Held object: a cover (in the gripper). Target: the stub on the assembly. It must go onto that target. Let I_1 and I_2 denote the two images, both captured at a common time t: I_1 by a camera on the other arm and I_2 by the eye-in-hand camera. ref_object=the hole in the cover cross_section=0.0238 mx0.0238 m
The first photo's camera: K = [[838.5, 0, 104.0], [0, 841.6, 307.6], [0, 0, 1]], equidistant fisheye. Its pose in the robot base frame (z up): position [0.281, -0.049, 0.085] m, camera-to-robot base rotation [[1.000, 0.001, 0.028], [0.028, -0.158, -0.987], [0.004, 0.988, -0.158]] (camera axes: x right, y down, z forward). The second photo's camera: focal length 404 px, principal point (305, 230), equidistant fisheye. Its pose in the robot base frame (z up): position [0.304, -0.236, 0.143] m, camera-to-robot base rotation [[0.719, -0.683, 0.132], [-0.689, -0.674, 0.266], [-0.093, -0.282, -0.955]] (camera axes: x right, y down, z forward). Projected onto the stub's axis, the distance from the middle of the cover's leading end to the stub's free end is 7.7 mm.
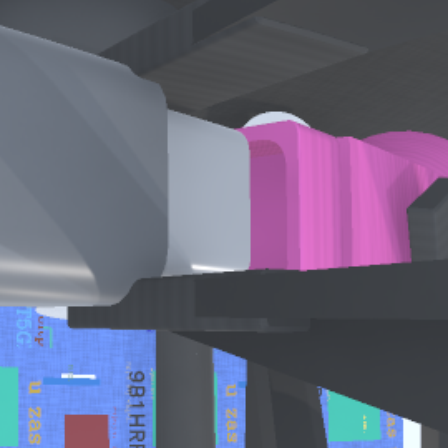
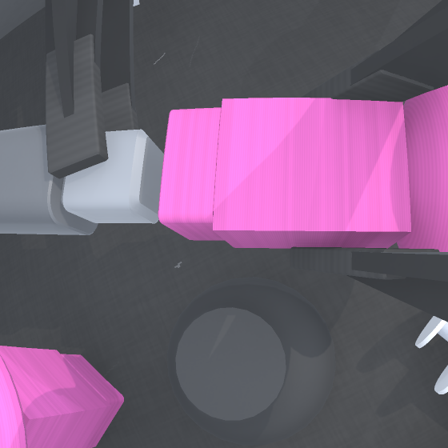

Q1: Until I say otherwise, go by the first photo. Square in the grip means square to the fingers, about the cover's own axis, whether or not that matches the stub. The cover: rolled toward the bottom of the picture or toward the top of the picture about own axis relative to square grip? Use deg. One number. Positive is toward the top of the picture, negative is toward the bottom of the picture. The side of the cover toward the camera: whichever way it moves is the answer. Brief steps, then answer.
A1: Across its leading end, its midline runs from (221, 130) to (223, 311)
Square in the fingers, that would run from (232, 129) to (212, 310)
So it's rolled about 9° toward the top of the picture
Answer: +9
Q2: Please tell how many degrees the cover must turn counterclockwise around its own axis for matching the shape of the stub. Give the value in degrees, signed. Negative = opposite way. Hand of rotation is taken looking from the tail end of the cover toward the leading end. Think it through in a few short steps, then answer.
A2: Across its leading end, its midline runs from (221, 130) to (223, 311)
Matched to the stub, that would run from (221, 130) to (223, 311)
So it's rolled about 0°
Answer: 0
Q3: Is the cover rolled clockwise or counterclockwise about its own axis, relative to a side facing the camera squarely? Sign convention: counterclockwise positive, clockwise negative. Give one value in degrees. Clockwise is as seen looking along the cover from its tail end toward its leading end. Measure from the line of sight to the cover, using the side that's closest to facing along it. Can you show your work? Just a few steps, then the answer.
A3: Across its leading end, its midline runs from (221, 130) to (223, 311)
Square to the camera, that would run from (236, 129) to (207, 309)
So it's rolled about 12° clockwise
Answer: -12
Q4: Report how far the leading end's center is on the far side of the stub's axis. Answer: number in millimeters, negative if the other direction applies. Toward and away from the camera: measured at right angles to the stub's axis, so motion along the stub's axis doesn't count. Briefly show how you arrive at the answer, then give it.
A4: The first photo: leading end at (222, 219), stub at (196, 211)
The second photo: leading end at (180, 179), stub at (154, 178)
Let g be the gap along the axis, d the offset away from the first photo's camera, and s the offset downward in the first photo
s ≈ 0.6 mm
In the first photo it looks 4.3 mm out along the axis: 0.62 g - 0.79 d = 4.3
In the second photo it looks 6.9 mm out along the axis: 0.93 g - 0.04 d - 0.36 s = 6.9
Solving: g = 7.7 mm, d = 0.6 mm
Answer: +0.6
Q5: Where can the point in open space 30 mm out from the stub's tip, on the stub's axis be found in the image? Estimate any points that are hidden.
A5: (298, 229)
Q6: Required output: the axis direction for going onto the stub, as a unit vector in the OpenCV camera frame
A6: [-0.69, -0.02, -0.72]
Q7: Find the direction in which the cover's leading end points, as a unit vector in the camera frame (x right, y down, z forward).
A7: [-0.69, -0.02, -0.72]
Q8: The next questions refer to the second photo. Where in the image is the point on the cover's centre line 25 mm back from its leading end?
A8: (272, 178)
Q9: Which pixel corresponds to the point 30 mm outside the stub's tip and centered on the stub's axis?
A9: (262, 177)
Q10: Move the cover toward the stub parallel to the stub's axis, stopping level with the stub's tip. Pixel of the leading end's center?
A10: (153, 180)
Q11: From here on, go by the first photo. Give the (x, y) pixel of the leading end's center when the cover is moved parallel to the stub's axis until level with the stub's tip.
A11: (193, 214)
